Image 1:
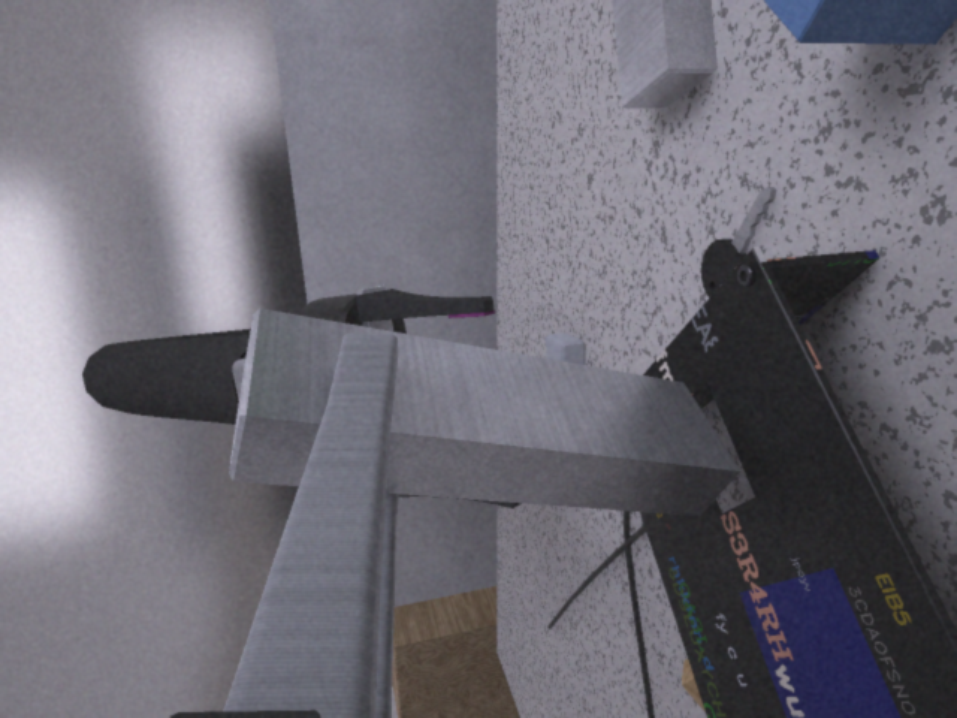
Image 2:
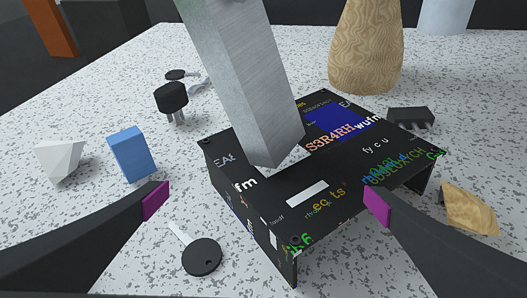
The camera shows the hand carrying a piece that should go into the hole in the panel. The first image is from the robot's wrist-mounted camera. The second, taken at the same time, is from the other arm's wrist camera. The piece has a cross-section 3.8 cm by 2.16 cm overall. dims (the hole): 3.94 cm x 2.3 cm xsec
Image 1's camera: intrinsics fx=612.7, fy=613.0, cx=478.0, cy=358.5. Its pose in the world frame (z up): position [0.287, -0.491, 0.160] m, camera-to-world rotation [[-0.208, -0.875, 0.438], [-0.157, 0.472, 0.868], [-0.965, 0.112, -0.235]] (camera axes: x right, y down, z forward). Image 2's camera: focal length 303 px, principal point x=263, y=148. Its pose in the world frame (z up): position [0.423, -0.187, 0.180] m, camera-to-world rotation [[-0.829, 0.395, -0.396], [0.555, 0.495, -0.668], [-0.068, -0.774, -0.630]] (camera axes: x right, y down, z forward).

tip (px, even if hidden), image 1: x=694, y=447
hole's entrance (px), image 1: x=710, y=447
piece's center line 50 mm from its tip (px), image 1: x=559, y=430
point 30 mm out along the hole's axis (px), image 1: x=626, y=461
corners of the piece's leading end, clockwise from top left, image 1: x=686, y=388, x=739, y=471, x=702, y=511, x=656, y=427
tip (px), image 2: x=279, y=150
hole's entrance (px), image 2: x=280, y=156
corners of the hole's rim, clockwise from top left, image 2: x=247, y=159, x=292, y=137, x=313, y=153, x=266, y=178
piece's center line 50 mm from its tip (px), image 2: x=252, y=83
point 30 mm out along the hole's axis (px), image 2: x=279, y=119
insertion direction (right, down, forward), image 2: [0.07, 0.77, 0.63]
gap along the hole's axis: 5.7 mm
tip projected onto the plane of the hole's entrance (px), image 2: x=279, y=156
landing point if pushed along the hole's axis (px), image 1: x=709, y=444

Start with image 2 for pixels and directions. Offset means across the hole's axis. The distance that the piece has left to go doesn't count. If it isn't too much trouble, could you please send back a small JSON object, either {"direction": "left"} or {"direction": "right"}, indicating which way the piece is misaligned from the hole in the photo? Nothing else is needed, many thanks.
{"direction": "left"}

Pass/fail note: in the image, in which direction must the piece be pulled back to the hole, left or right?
Right

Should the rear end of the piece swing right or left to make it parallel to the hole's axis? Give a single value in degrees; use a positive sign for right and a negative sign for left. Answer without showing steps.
16

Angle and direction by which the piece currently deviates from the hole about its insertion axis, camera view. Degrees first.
21° counterclockwise

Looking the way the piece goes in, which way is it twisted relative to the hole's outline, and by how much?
Counterclockwise, 21°

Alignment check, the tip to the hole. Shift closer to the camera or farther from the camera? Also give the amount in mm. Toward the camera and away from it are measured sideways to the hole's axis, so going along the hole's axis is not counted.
farther, 0.5 mm

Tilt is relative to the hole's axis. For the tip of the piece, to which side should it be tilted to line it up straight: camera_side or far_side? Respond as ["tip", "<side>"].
["tip", "far_side"]
